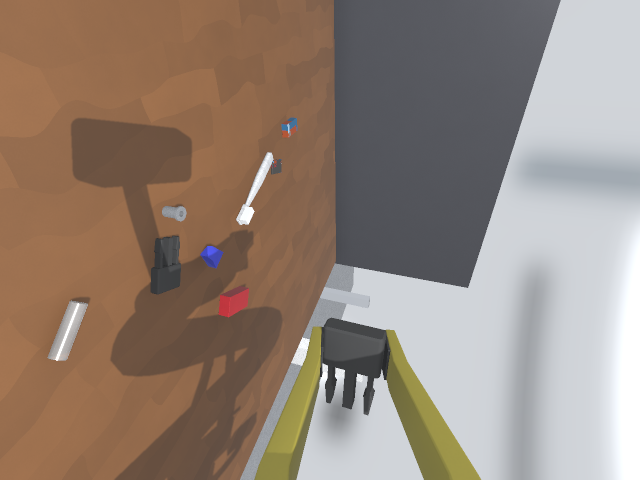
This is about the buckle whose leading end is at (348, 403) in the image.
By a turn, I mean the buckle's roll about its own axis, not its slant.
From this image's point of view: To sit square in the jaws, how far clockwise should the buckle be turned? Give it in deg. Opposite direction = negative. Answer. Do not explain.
-18

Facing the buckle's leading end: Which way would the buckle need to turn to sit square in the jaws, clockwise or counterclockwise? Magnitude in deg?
clockwise, 18 degrees

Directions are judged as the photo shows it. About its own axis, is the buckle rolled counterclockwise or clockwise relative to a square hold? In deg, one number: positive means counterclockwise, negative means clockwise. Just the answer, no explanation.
-18

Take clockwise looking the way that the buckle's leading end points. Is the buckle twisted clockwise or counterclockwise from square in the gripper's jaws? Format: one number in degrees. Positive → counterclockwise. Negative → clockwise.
-18
